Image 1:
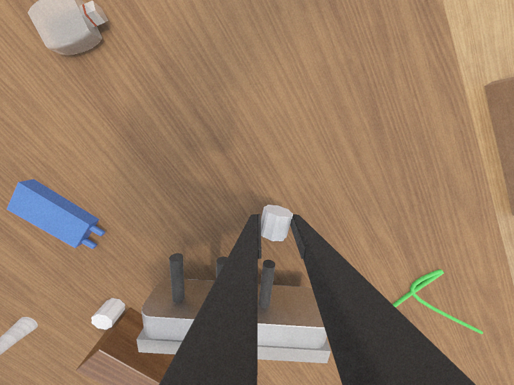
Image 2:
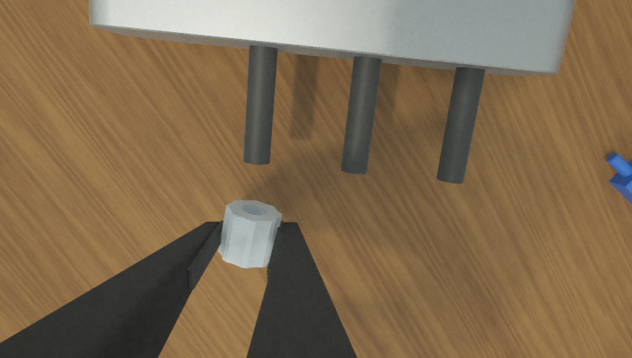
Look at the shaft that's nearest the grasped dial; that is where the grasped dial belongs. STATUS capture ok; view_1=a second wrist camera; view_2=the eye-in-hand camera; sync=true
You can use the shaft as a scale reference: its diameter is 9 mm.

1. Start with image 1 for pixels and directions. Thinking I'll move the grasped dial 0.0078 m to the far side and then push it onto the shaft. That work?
Not yet. That move goes the wrong way. Swing the grasped dial's back end 7° left and 2° to the near side, pivoting on its leading end. Move the grasped dial 0.0078 m to the near side. Then slide it straight on.
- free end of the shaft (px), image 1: (269, 263)
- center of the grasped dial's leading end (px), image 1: (272, 233)
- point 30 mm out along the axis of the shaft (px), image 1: (273, 226)
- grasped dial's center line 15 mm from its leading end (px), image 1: (277, 215)
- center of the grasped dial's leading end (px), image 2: (254, 209)
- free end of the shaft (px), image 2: (256, 161)
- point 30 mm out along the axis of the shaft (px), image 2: (251, 243)
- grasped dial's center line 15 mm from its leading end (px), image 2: (247, 246)
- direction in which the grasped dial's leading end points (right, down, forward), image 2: [0.22, -0.94, -0.26]
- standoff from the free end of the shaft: 0.0200 m
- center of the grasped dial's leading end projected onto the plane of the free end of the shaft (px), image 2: (257, 157)
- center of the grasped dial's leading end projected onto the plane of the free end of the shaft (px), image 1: (269, 256)
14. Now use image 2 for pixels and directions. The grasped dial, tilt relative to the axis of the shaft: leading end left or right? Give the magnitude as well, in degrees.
right, 7°
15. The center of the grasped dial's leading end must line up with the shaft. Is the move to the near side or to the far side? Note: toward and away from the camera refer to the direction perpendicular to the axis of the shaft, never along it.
near side
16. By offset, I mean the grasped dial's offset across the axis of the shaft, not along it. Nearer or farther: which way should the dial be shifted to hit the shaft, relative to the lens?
Nearer
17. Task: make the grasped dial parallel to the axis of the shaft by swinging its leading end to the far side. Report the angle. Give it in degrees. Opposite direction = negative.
2
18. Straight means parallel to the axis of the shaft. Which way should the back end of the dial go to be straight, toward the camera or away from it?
Toward the camera, by 2°.
